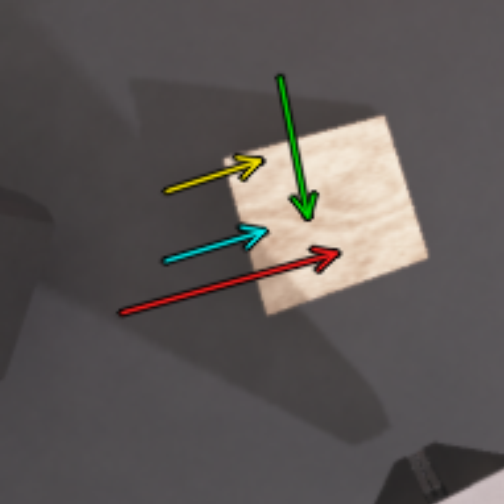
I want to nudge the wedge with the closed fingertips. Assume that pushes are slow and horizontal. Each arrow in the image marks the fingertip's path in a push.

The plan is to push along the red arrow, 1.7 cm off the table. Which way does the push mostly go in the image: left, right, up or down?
right

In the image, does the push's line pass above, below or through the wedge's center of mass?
Below it

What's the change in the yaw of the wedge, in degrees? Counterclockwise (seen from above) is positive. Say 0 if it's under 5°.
33
